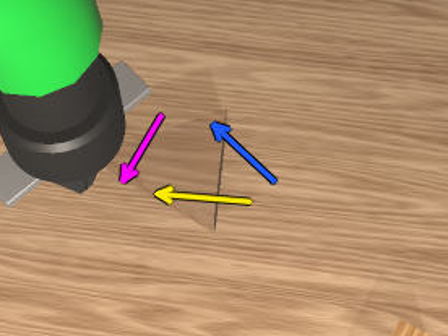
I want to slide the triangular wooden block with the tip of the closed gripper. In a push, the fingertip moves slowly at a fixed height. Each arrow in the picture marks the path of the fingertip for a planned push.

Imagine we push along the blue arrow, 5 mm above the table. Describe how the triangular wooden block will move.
It slides, and turns counterclockwise by about 25° (seen from above).
